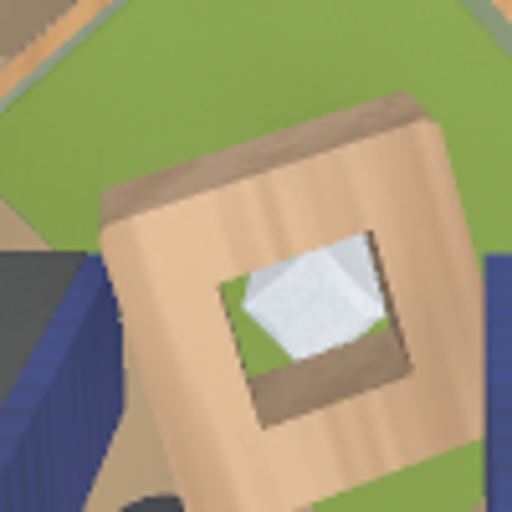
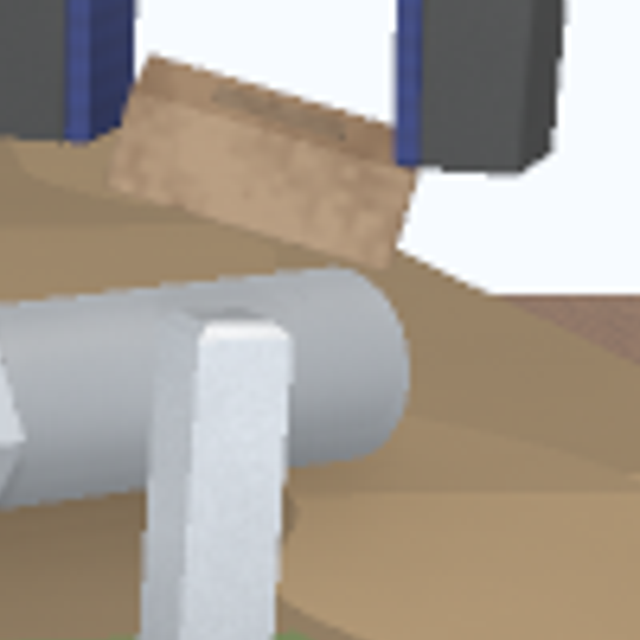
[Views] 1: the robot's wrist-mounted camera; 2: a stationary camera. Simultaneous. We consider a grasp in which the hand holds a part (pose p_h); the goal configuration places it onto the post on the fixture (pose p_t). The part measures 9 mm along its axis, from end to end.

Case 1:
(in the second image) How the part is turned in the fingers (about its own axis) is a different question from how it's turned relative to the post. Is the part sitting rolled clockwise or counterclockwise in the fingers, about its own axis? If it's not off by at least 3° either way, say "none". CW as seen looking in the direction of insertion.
counterclockwise
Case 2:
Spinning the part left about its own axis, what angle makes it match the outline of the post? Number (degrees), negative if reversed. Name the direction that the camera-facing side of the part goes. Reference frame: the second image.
-27
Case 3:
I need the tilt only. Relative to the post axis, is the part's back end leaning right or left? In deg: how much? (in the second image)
13° right
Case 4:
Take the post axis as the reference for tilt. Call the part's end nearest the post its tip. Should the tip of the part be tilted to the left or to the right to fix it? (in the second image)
The tip should be tilted to the right.
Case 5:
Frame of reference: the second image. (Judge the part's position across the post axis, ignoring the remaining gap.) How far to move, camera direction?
6.9 mm toward the camera.
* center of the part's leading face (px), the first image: (300, 285)
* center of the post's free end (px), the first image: (313, 316)
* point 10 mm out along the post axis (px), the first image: (305, 375)
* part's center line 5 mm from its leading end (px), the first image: (309, 309)
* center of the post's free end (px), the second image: (225, 316)
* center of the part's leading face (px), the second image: (251, 208)
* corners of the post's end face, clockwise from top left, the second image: (177, 309), (244, 308), (275, 323), (206, 324)
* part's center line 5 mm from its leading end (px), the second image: (267, 155)
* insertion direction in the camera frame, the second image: [-0.05, 0.99, 0.14]
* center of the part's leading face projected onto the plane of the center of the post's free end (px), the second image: (245, 303)
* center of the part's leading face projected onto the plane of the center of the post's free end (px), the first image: (308, 240)
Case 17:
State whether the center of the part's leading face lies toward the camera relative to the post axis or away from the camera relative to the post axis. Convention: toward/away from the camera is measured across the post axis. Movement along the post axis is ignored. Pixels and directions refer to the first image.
toward
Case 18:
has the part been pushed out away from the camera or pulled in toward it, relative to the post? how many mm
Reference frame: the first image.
pulled in toward the camera, 7.0 mm
